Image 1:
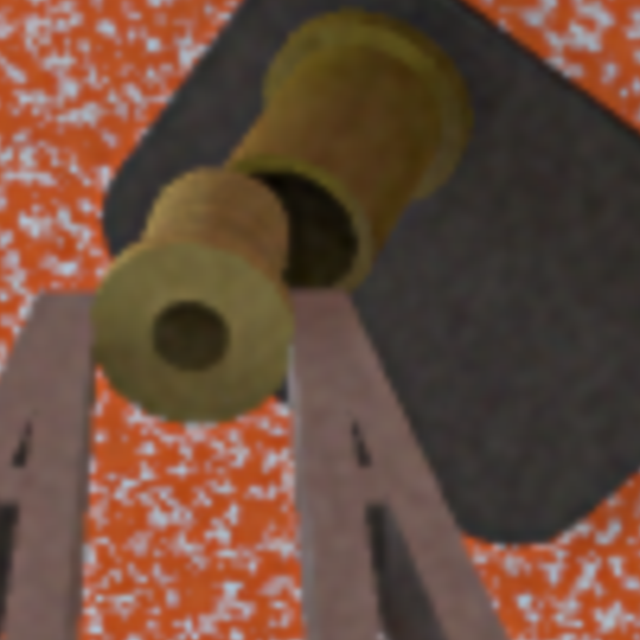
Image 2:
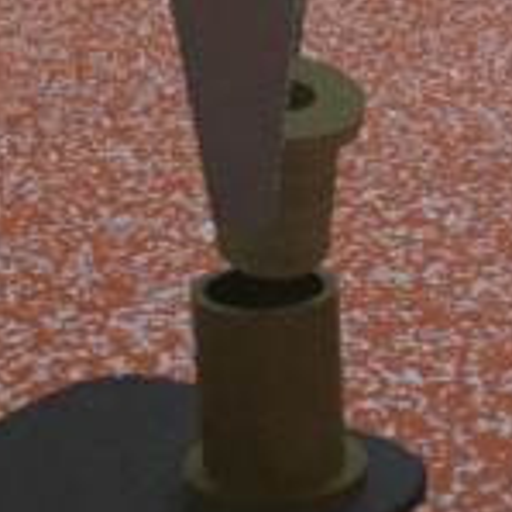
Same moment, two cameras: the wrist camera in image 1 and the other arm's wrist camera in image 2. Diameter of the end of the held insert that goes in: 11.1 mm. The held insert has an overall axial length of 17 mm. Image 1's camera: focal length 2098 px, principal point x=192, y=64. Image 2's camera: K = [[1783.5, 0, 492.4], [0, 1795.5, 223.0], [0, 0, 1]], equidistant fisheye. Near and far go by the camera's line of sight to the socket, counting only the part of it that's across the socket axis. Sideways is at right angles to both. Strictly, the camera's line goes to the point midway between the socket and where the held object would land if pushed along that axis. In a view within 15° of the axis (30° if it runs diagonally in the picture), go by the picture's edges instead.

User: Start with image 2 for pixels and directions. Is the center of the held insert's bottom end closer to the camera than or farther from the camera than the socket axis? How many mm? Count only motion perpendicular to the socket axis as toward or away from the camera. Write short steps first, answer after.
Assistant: Image 2: tip at x=271, y=244, socket at x=264, y=286
Image 1: tip at x=219, y=232, socket at x=288, y=230
Let g be the gap along the axis, d the offset away from image 2's camera, and s the offset to the right in image 2
s ≈ 0.9 mm
In image 2 it looks 4.1 mm out along the axis: 0.94 g + 0.35 d = 4.1
In image 1 it looks -4.5 mm across the axis (right is positive): -0.83 d - 0.56 s = -4.5
Solving: g = 2.6 mm, d = 4.8 mm
=> farther, 4.8 mm
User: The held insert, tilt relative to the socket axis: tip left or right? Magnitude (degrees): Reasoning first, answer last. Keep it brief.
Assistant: Tip at x=271, y=244
10 mm back along its center line: x=279, y=156
If it were straight, that would be at x=266, y=144
The difference has a component of 11.8 px right
At about 10.57 px/mm, that's 11.8 / 10.57 = 1.1 mm
Its back end leans asin(1.1 / 10) = 6° that way, so its tip points left
=> left, 6°
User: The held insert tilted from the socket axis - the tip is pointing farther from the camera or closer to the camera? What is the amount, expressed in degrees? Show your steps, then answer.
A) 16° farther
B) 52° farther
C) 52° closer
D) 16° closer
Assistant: If it were straight, the held insert would be seen about 71° from end-on
It's seen about 55° from end-on
Its back end leans 71 - 55 = 16° closer to the camera, so its tip points farther from the camera
=> A
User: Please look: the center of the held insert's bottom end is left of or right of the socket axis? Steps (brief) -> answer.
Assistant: Tip at x=271, y=244, socket at x=264, y=286
Gap along the axis ≈ 2.5 mm
Pushed straight in, it lands at x=273, y=268
Its miss has a component of 9.8 px right
Scale that way ≈ 10.39 px/mm
Offset = 9.8 / 10.39 = 0.9 mm
=> right
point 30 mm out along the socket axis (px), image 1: x=134, y=468
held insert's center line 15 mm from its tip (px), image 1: x=193, y=324
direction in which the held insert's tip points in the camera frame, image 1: [0.14, -0.37, 0.92]
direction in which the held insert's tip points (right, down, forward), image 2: [-0.14, 0.82, 0.55]
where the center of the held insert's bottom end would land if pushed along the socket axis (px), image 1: x=231, y=215
